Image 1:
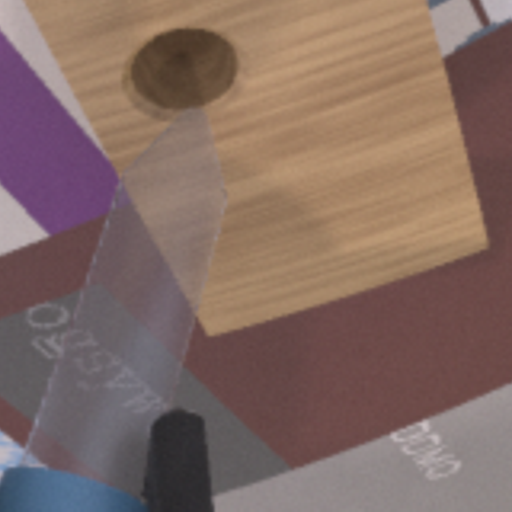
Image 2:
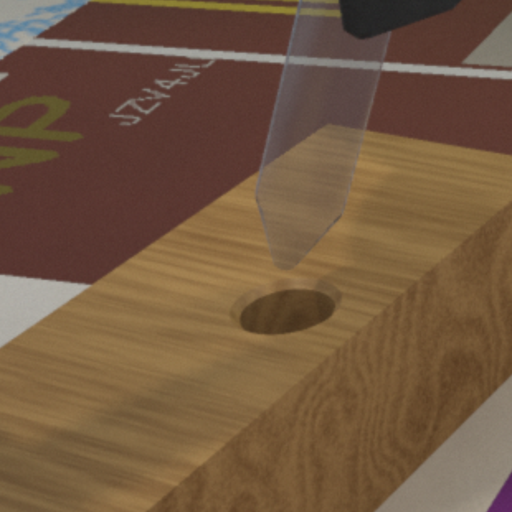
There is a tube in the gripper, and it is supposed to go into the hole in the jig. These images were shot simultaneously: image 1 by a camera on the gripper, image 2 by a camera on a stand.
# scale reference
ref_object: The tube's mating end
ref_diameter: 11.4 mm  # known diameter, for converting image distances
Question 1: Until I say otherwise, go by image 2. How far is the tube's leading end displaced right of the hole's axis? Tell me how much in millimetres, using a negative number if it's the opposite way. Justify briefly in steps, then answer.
Leading end at (284, 263), hole at (286, 305)
Gap along the axis ≈ 5.6 mm
Pushed straight in, it lands at (290, 300)
Its miss has a component of 5.3 px right
Scale that way ≈ 7.77 px/mm
Offset = 5.3 / 7.77 = 0.7 mm
Answer: 0.7

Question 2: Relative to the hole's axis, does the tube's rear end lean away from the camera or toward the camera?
Toward

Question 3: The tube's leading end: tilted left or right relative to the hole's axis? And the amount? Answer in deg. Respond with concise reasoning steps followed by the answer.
Leading end at (284, 263)
30 mm back along its center line: (331, 70)
If it were straight, that would be at (247, 51)
The difference has a component of 78.9 px right
At about 8.3 px/mm, that's 78.9 / 8.3 = 9.5 mm
Its rear end leans asin(9.5 / 30) = 18° that way, so its leading end points left
Answer: 18 degrees left

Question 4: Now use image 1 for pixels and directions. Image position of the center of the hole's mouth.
(185, 76)

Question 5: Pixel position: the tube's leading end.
(195, 115)

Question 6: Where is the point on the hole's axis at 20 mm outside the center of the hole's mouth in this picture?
(203, 201)

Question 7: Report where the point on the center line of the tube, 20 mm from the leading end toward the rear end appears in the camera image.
(150, 266)

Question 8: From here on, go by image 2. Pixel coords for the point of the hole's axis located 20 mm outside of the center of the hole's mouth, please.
(262, 169)

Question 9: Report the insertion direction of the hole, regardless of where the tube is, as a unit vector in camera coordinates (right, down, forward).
[0.06, 0.89, 0.45]

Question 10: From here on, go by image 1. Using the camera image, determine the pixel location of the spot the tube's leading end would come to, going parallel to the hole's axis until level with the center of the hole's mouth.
(190, 83)

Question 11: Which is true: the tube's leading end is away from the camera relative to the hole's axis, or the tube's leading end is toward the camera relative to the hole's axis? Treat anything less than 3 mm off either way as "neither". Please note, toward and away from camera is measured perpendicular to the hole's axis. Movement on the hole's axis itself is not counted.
neither

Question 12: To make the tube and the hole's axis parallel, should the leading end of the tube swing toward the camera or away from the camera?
Away

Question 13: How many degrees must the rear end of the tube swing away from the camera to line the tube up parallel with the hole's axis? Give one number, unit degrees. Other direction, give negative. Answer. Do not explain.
-9
